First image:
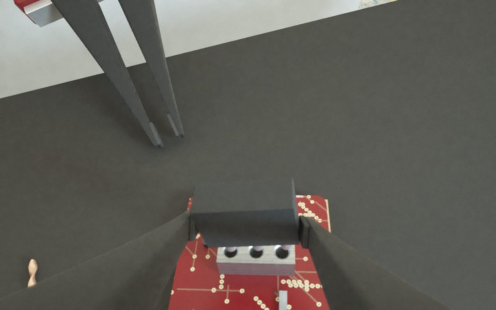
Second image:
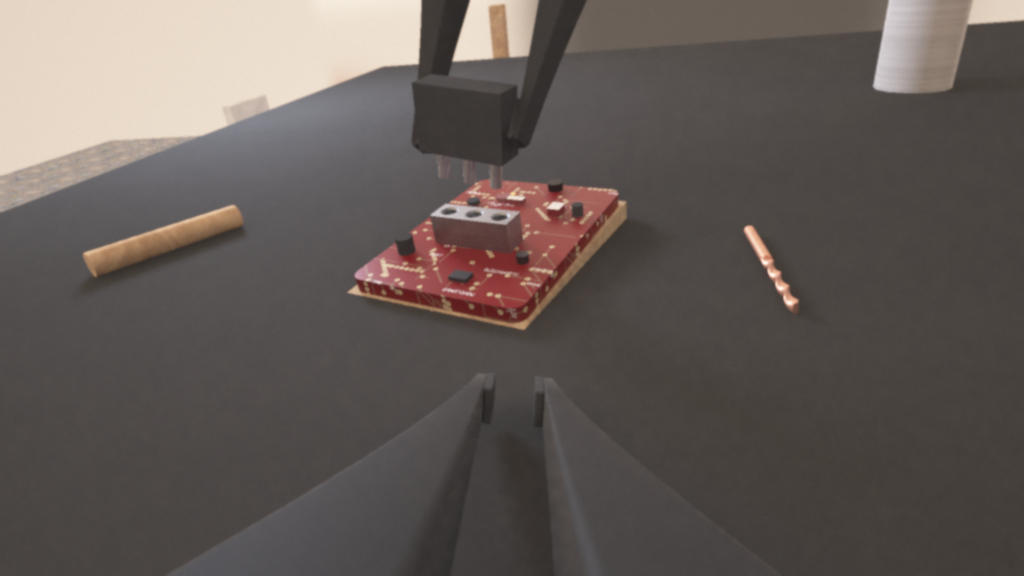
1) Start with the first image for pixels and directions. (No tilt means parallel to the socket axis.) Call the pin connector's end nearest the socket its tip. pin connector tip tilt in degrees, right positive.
6.4
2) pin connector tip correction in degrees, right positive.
-6.4
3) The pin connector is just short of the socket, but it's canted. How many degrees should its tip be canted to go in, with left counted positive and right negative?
+6.4°
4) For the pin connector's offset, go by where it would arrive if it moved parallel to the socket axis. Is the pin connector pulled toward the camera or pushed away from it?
pulled
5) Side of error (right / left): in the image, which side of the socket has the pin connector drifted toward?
Right
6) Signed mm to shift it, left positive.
1.4 mm
